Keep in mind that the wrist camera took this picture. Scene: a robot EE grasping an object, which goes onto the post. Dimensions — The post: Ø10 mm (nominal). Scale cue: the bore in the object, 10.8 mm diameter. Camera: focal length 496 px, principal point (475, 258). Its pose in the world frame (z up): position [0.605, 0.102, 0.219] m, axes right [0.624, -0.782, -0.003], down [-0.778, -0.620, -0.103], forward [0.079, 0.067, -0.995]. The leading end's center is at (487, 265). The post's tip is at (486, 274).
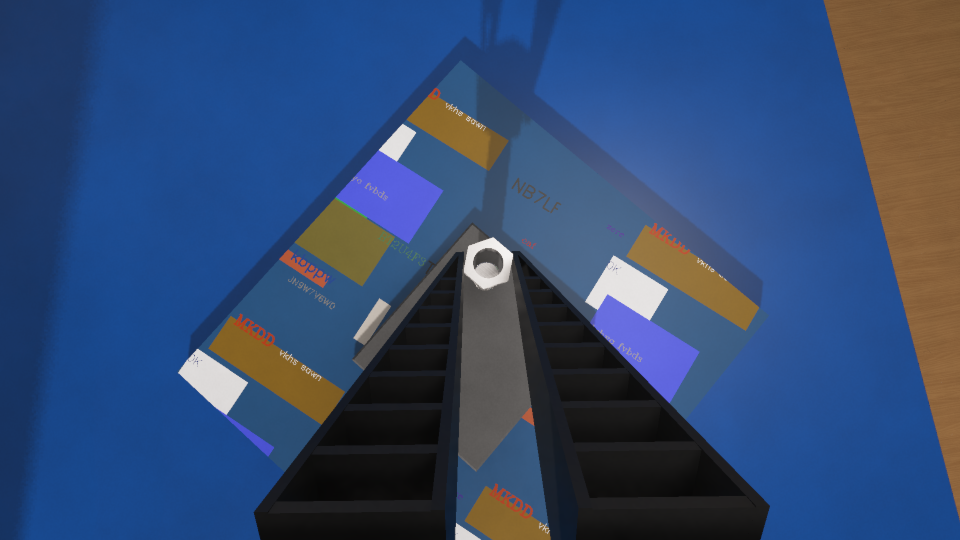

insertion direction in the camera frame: [0.00, 0.10, 0.99]
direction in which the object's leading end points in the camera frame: [0.00, 0.11, 0.99]
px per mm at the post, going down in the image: 2.7

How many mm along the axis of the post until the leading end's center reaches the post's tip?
Unclear when looking along the axis: about 0 to 18 mm. A side view would help.
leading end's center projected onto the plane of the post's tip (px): (487, 265)
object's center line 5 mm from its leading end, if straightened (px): (488, 264)

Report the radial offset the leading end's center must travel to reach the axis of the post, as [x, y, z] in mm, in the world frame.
[-2.9, -1.7, 0.0]

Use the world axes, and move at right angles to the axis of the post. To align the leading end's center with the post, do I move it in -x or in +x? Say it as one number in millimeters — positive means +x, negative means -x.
-2.9

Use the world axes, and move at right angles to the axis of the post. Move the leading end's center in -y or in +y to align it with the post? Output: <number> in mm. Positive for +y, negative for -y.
-1.7

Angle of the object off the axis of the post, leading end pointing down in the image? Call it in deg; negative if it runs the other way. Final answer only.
0

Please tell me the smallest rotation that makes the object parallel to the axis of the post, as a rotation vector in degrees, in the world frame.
[0, 0, 0]

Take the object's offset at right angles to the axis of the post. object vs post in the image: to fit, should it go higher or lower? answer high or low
low

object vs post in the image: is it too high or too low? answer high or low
high

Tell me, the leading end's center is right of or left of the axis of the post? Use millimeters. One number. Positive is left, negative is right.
-0.5

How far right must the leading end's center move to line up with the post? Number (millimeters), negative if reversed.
-0.5
